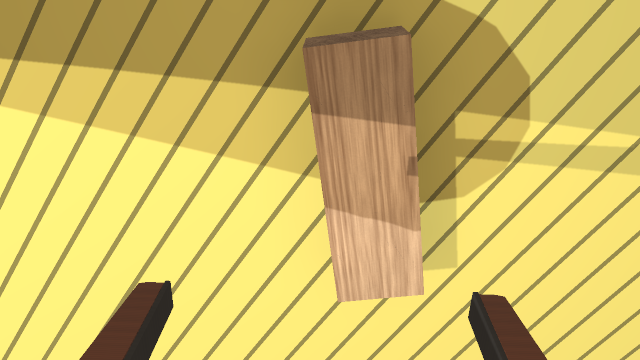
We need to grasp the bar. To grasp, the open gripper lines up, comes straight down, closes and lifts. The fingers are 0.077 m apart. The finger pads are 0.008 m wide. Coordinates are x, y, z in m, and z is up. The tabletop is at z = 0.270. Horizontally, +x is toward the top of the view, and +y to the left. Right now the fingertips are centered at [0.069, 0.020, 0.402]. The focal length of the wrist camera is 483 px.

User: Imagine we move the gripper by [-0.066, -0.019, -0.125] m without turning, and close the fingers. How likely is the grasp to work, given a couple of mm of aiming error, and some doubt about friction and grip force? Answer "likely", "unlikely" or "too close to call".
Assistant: likely

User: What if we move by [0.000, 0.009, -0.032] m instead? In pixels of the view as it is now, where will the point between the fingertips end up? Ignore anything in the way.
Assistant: [293, 235]

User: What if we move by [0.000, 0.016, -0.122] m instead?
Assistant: [292, 141]

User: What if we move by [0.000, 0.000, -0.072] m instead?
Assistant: [324, 183]

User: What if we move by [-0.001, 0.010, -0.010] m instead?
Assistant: [286, 278]

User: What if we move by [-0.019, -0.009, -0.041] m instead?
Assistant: [348, 270]

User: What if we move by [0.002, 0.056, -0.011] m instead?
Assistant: [122, 265]

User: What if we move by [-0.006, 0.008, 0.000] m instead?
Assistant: [291, 318]
